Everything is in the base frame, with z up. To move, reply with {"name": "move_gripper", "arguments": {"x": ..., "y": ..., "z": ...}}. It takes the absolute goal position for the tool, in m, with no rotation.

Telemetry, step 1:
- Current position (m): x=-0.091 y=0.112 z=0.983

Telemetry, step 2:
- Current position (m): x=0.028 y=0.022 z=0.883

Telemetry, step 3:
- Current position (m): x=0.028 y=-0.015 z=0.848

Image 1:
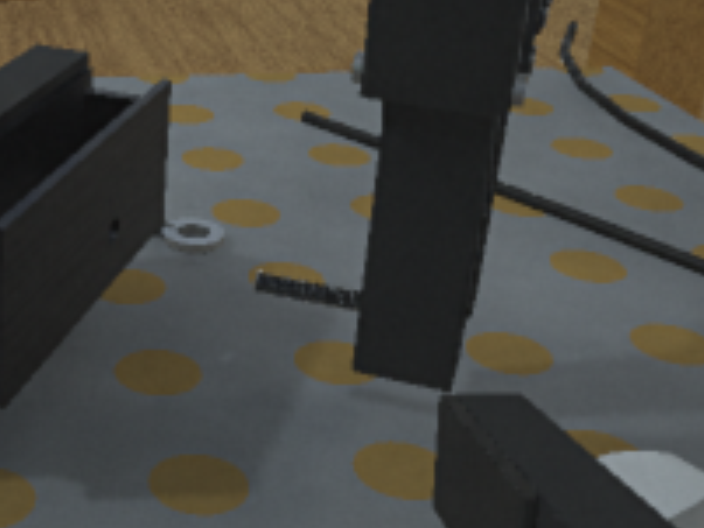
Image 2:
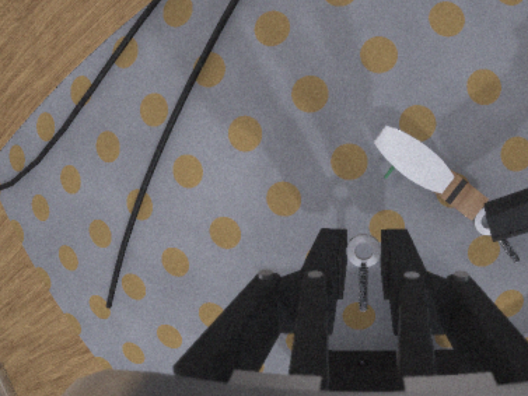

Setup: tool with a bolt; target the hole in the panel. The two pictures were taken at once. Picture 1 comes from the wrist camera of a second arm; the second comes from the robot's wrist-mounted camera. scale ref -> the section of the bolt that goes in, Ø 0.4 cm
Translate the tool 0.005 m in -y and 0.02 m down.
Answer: {"name": "move_gripper", "arguments": {"x": 0.028, "y": -0.020, "z": 0.828}}
